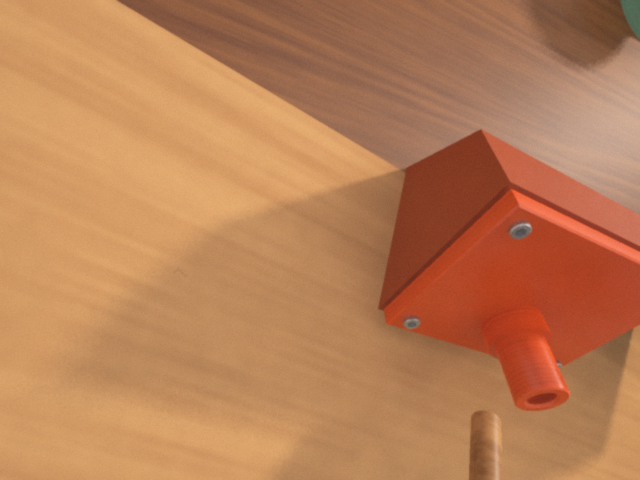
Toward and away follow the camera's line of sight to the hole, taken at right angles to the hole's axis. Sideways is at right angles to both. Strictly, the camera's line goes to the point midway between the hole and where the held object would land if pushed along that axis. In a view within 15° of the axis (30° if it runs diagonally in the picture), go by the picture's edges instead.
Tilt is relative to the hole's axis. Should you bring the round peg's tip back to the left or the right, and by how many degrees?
The left, 11.7°

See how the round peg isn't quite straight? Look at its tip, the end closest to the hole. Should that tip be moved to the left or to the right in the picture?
Left

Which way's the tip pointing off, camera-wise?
Away from the camera.

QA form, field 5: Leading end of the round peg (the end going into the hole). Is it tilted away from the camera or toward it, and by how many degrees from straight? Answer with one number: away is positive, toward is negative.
22.0°

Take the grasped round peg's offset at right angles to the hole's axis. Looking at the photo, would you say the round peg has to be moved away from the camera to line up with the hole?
Yes

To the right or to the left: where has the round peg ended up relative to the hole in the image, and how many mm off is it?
To the left, 15.4 mm

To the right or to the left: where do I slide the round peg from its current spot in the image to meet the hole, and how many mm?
To the right, 15.4 mm
